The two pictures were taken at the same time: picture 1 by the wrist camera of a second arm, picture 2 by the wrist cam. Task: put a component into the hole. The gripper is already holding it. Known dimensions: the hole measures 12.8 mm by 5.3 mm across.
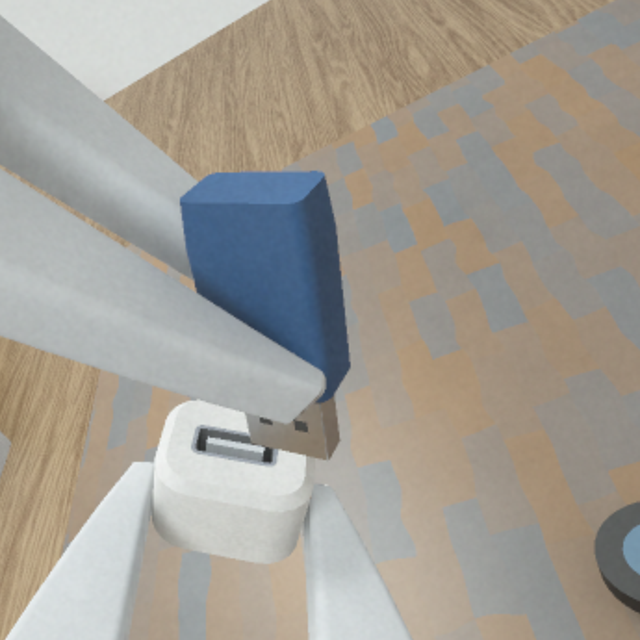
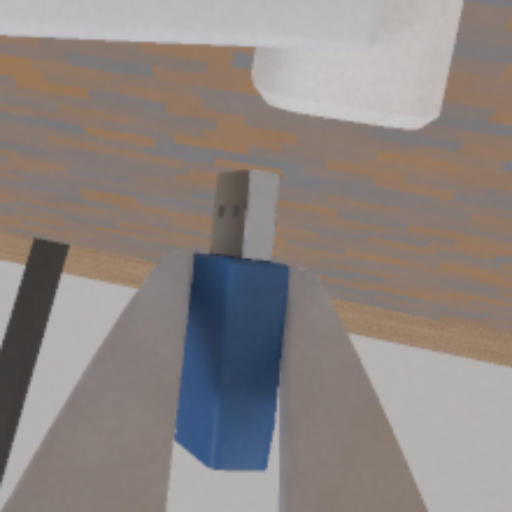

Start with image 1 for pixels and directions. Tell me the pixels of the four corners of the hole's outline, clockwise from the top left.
(200, 427), (275, 440), (272, 464), (194, 450)

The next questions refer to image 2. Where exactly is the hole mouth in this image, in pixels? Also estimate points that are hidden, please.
(333, 106)

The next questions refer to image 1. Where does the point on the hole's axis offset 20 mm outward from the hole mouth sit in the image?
(250, 352)

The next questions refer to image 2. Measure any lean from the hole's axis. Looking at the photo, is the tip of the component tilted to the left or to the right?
To the left.

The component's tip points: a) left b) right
a

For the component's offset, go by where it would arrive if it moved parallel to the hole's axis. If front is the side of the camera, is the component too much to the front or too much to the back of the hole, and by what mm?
Too much to the back, 7 mm.

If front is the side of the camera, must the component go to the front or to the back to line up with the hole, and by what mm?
To the front, 7 mm.

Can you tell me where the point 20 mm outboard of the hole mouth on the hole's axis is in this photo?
(306, 254)

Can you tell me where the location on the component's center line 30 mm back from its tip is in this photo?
(225, 390)

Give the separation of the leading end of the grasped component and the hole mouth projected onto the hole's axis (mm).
12 mm

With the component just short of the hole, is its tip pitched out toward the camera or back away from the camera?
Back away from the camera

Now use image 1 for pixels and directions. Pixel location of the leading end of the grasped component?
(295, 442)

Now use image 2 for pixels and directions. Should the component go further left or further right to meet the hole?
right

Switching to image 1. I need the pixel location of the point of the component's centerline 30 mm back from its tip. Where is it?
(262, 254)

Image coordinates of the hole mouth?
(235, 445)

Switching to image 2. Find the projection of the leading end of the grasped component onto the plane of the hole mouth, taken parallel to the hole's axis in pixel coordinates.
(262, 87)

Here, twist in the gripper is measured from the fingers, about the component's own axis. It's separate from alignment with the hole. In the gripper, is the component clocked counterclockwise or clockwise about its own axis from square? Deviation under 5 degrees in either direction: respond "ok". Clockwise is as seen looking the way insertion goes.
Clockwise

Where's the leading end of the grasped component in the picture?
(247, 172)

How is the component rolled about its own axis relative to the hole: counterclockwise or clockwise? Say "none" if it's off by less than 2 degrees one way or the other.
Clockwise

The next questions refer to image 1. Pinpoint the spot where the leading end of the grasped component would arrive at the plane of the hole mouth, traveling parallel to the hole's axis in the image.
(281, 496)

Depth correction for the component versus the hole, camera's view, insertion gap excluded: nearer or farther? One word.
farther

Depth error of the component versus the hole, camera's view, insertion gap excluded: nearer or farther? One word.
nearer
